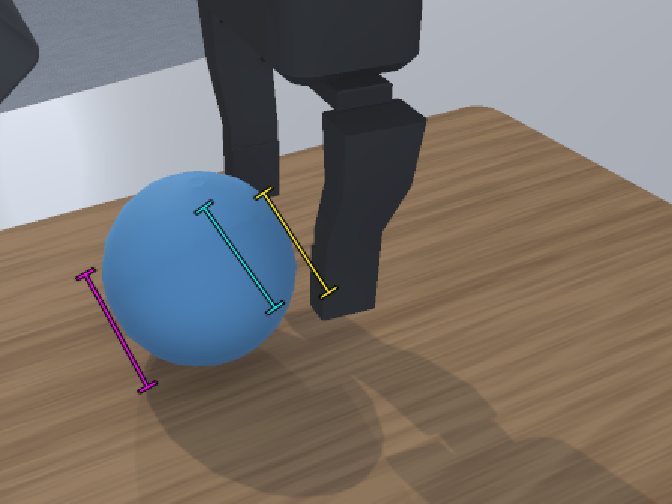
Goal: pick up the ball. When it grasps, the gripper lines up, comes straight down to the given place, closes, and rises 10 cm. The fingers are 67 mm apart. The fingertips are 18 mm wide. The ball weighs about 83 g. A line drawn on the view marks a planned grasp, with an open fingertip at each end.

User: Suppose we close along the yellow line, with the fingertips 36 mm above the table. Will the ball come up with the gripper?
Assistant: No.
